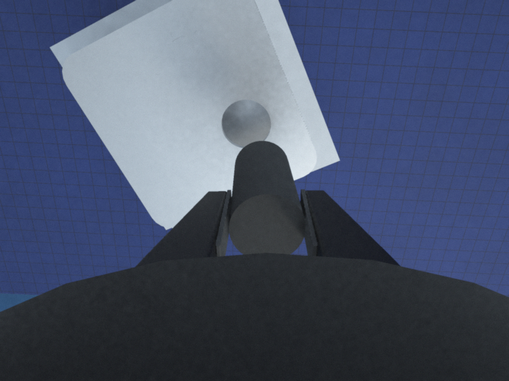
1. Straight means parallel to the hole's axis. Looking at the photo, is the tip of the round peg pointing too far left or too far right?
It's pointing too far left.
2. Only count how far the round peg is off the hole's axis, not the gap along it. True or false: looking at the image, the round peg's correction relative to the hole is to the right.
False
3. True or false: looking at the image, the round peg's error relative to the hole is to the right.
True
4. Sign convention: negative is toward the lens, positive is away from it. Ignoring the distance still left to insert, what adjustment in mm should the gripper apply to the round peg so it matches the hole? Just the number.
-10.0
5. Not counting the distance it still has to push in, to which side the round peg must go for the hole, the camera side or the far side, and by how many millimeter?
To the camera side, 10.0 mm.
